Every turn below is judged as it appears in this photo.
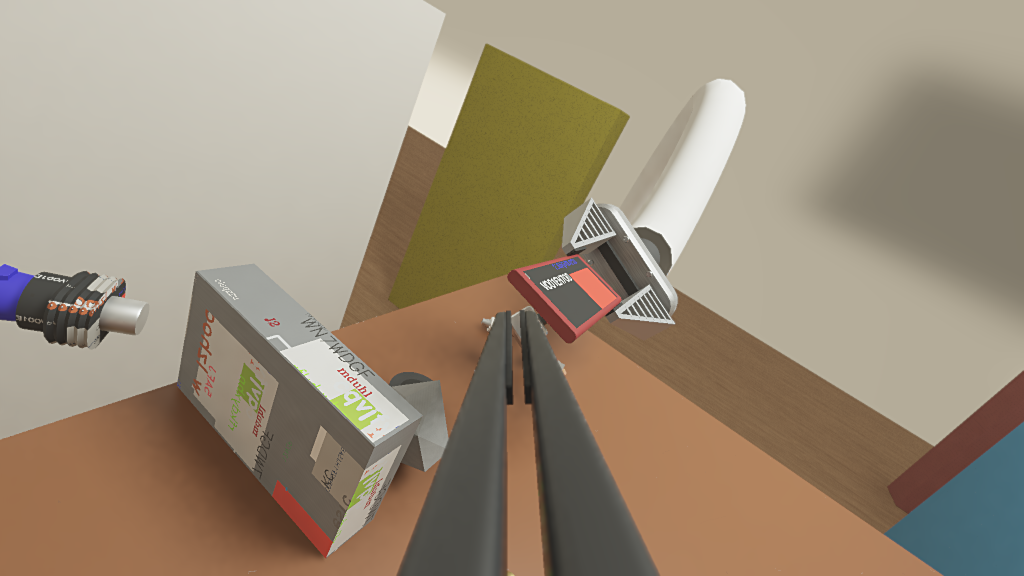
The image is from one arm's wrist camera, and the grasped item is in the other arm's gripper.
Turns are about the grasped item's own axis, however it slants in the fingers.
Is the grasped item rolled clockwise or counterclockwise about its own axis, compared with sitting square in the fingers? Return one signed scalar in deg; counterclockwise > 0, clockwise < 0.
12

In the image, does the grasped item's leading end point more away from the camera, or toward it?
Toward
